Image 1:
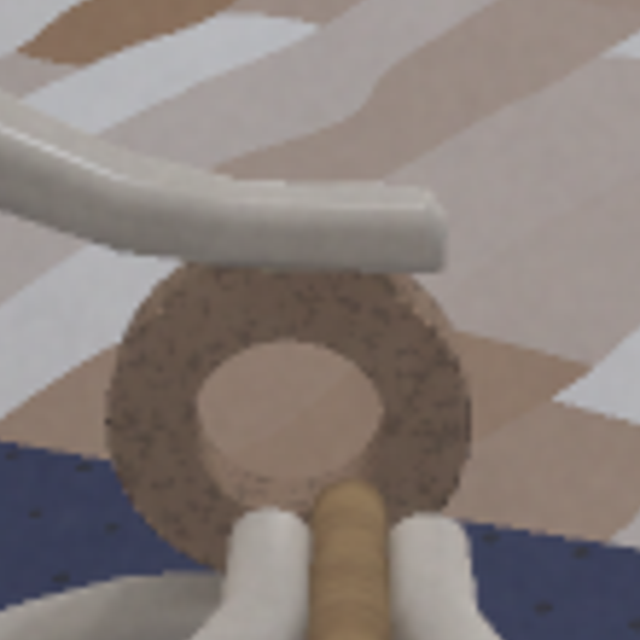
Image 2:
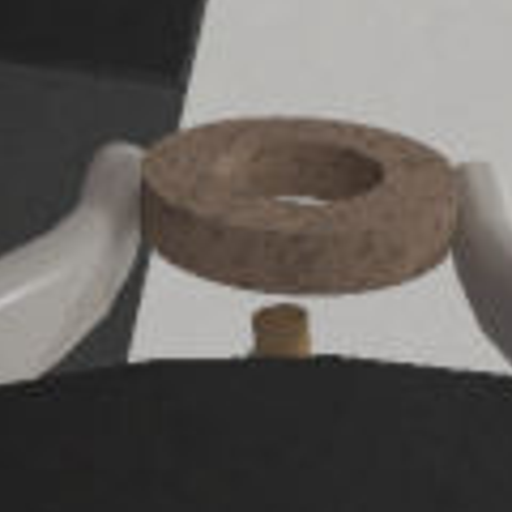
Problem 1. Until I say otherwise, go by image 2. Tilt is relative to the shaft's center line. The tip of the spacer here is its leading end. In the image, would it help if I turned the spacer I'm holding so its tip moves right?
Yes
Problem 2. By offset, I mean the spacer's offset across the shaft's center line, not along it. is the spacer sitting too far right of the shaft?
yes
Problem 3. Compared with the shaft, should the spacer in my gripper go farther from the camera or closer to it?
It should go farther from the camera.
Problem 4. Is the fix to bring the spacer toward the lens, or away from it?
Away from the lens, 6 mm.
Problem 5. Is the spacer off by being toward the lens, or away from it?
Toward the lens, 6 mm.
